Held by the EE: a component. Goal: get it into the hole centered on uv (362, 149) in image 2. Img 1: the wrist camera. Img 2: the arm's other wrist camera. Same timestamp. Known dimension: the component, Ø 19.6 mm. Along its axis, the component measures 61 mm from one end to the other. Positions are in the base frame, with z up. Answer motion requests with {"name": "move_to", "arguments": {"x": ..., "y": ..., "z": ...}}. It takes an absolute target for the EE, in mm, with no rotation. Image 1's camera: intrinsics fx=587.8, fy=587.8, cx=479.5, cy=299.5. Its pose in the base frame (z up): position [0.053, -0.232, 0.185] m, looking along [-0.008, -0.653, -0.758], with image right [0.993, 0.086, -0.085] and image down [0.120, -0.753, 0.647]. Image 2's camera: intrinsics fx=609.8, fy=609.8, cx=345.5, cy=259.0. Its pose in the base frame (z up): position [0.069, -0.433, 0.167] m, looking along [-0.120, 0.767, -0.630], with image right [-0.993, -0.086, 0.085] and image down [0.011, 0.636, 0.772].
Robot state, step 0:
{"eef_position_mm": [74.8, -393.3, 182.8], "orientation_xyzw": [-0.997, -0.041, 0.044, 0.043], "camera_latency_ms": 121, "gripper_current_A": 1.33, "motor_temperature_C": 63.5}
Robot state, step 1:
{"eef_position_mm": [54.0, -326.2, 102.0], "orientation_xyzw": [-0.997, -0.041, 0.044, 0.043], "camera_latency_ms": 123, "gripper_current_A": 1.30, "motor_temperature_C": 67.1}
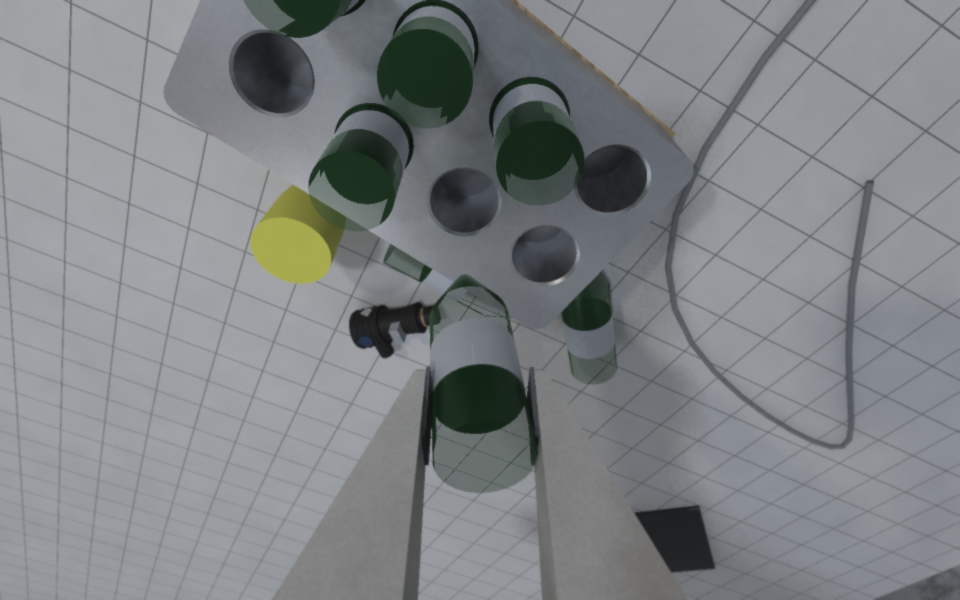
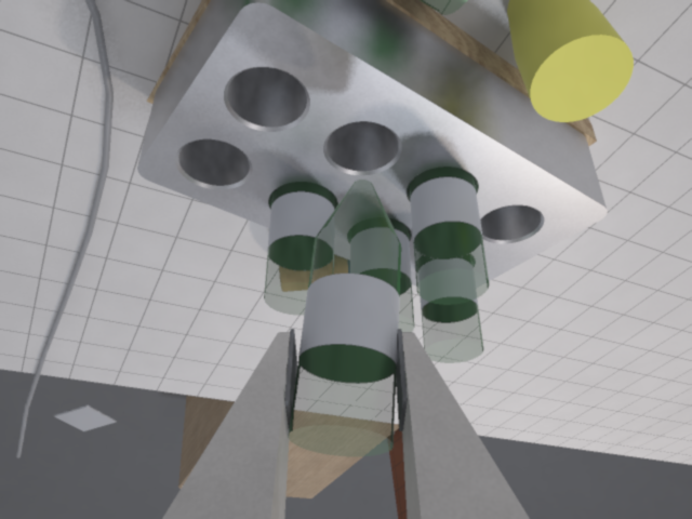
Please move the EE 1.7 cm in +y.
{"name": "move_to", "arguments": {"x": 54.0, "y": -309.2, "z": 102.0}}
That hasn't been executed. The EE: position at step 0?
[74.8, -393.3, 182.8]
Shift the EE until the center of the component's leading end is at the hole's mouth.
{"name": "move_to", "arguments": {"x": 50.6, "y": -316.7, "z": 77.6}}
